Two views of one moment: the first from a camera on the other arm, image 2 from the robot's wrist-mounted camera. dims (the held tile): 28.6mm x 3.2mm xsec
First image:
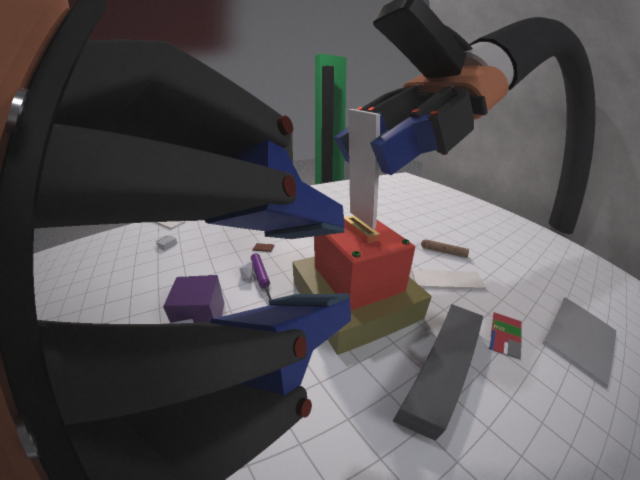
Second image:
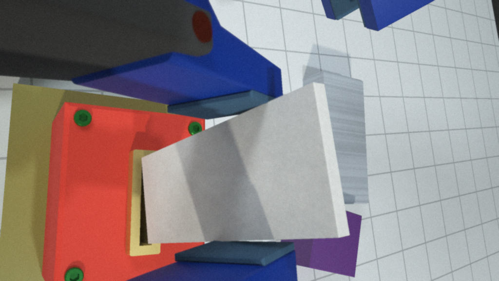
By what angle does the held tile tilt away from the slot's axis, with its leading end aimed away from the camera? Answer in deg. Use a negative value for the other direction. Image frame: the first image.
8
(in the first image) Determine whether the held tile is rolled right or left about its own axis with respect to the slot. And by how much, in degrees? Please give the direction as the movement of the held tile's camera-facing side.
right, 5 deg
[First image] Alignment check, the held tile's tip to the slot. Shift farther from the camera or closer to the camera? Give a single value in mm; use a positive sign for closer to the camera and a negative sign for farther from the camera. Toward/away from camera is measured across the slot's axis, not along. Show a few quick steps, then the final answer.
The first image: leading end at (362, 220), slot at (360, 225)
The second image: leading end at (148, 199), slot at (146, 201)
Let g be the gap along the axis, d the offset away from the first image's camera, and s the offset to the right in the first image
s ≈ 0.9 mm
In the first image it looks 3.9 mm out along the axis: 0.91 g + 0.42 d = 3.9
In the second image it looks -0.6 mm across the axis (down is positive): 0.83 d - 0.55 s = -0.6
Solving: g = 4.3 mm, d = -0.1 mm
Answer: -0.1
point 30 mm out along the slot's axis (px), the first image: (363, 186)
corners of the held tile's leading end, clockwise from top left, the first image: (349, 212), (353, 211), (376, 228), (372, 229)
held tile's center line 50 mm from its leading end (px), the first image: (363, 154)
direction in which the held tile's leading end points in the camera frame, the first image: [0.06, 0.81, 0.58]
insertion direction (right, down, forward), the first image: [-0.01, 0.88, 0.47]
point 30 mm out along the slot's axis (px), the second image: (180, 201)
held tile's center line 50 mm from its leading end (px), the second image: (237, 178)
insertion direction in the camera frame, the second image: [-0.54, 0.14, 0.83]
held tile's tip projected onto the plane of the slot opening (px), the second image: (144, 199)
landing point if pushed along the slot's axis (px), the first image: (361, 225)
